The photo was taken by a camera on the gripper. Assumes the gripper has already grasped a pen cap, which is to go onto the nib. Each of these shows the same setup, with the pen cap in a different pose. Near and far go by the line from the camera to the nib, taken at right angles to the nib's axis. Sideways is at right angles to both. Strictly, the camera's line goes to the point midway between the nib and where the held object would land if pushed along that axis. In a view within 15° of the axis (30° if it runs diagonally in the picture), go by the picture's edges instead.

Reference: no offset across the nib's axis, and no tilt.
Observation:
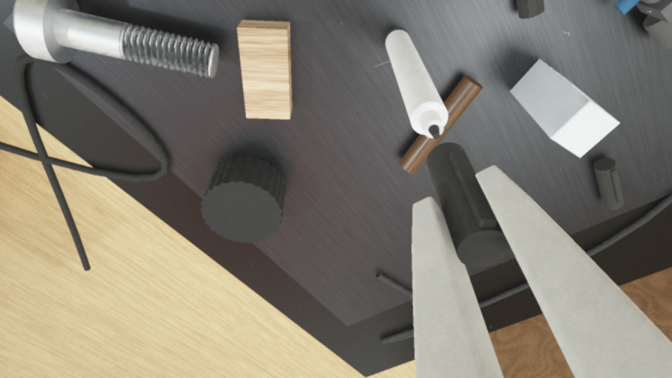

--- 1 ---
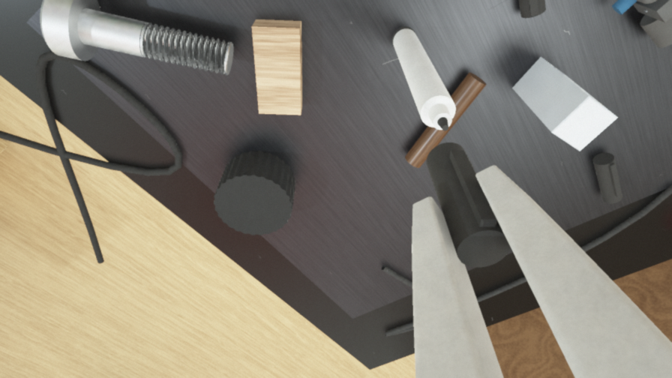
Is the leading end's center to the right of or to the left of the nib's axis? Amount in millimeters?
left, 4 mm
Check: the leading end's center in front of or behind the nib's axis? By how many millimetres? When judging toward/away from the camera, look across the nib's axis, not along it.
in front, 5 mm
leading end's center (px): [445, 158]
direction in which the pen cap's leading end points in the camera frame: [0.00, -0.60, 0.80]

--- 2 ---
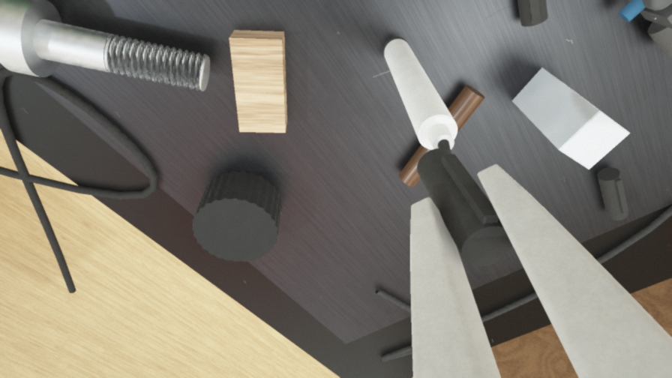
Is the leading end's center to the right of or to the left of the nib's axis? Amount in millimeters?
left, 5 mm
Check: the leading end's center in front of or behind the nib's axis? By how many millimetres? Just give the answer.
behind, 1 mm
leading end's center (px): [435, 165]
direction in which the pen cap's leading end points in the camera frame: [-0.10, -0.54, 0.84]

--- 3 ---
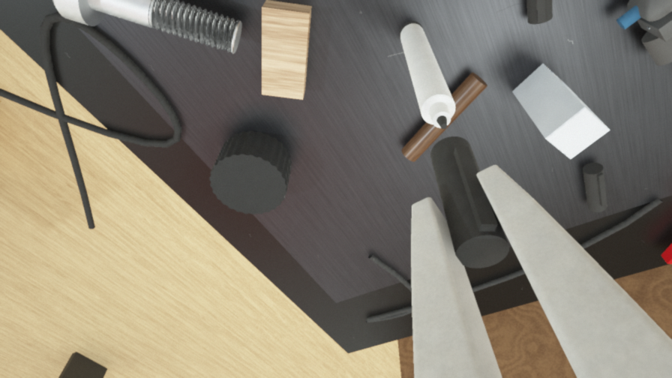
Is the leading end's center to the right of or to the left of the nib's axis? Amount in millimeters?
left, 1 mm
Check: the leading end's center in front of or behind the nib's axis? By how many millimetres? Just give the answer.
in front, 9 mm
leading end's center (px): [450, 152]
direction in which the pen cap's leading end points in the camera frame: [0.02, -0.67, 0.74]

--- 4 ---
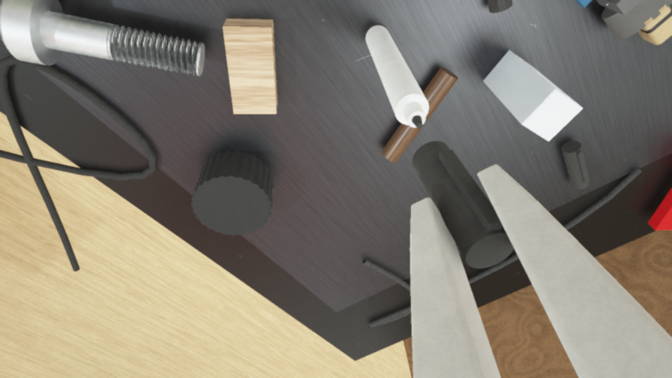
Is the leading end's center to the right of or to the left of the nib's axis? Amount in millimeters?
left, 1 mm
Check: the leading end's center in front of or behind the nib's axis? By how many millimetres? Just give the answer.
in front, 6 mm
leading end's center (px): [430, 157]
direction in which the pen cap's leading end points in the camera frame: [-0.18, -0.63, 0.75]

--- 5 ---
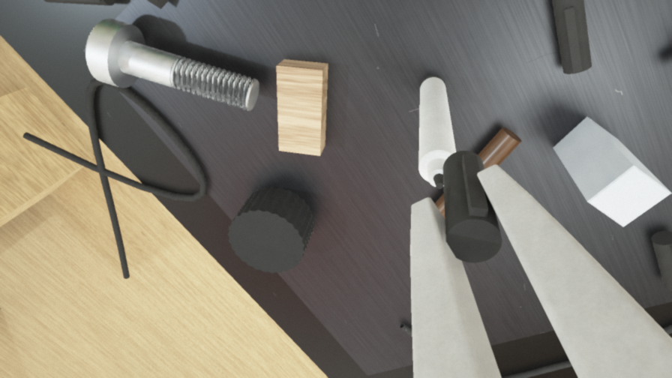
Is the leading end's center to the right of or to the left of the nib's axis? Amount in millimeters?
right, 8 mm
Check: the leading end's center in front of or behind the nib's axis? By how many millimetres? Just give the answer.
in front, 6 mm
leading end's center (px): [462, 168]
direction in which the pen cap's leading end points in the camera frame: [0.21, -0.48, 0.85]

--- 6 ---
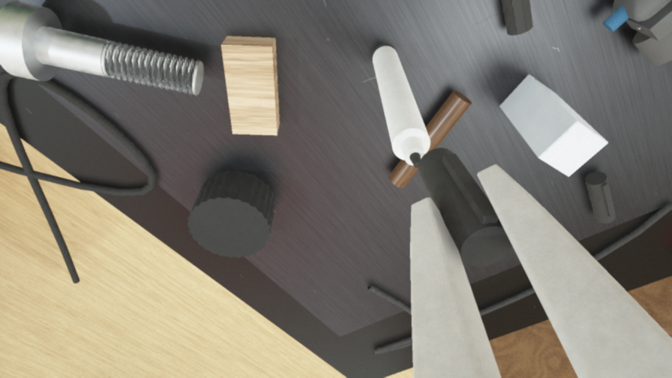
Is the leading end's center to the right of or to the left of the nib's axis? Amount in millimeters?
right, 6 mm
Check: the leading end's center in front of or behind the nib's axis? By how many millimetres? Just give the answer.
in front, 2 mm
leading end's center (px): [436, 164]
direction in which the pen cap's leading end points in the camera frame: [-0.08, -0.54, 0.84]

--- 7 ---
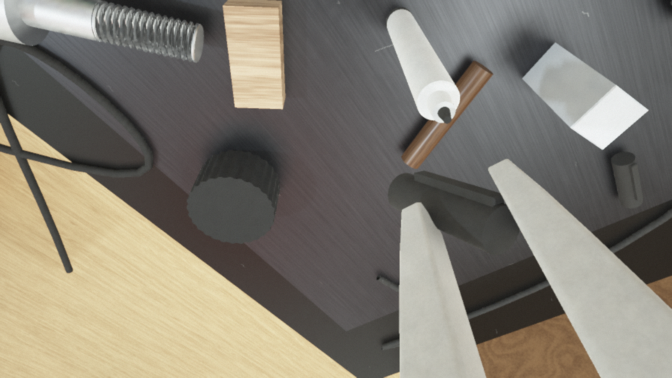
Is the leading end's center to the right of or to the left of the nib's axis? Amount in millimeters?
left, 21 mm
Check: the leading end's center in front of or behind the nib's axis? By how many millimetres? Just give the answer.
behind, 19 mm
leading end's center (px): [403, 191]
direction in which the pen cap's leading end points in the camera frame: [-0.44, -0.23, 0.87]
